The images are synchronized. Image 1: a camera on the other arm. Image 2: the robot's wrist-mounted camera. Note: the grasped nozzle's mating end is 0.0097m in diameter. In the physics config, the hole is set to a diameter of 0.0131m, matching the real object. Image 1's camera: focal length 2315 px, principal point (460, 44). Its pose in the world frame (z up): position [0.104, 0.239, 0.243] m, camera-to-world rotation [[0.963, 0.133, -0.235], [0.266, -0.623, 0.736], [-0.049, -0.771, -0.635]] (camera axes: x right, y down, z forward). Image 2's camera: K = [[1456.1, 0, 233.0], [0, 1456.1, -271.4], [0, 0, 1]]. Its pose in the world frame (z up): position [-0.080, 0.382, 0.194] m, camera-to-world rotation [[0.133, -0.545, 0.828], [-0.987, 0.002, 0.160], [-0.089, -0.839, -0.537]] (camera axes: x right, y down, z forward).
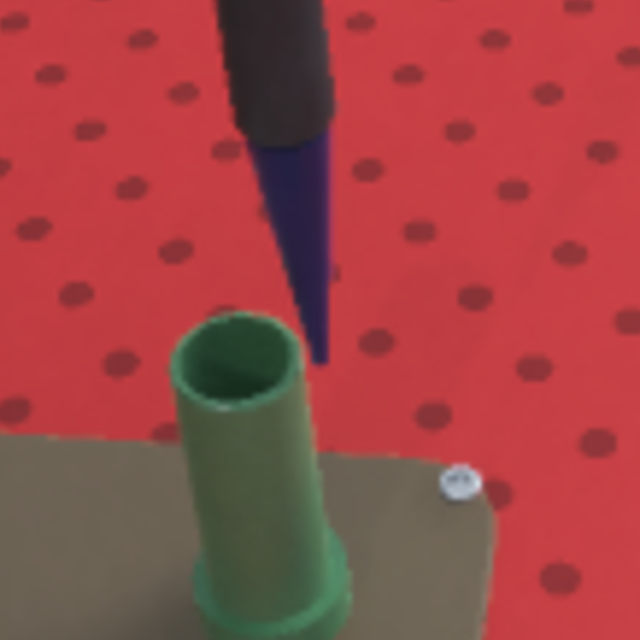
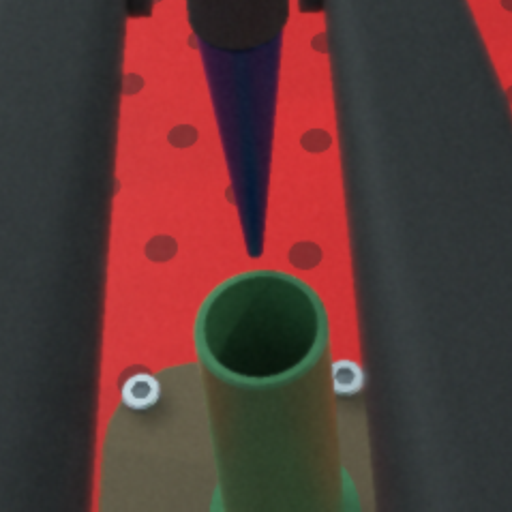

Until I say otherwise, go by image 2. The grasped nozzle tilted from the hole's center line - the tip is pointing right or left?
Left

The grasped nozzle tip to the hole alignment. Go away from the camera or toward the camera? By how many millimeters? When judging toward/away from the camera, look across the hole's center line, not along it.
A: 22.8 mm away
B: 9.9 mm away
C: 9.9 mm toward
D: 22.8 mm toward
C
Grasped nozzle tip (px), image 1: (320, 360)
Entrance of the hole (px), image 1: (235, 358)
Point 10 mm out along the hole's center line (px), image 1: (225, 297)
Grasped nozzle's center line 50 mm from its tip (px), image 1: (273, 31)
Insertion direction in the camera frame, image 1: [0.05, 0.77, 0.63]
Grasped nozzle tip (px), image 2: (255, 251)
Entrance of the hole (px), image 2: (260, 325)
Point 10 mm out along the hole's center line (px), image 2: (253, 269)
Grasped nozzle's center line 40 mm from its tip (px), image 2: (237, 5)
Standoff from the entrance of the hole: 0.2 mm
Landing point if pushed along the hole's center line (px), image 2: (255, 252)
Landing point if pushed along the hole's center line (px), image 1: (320, 361)
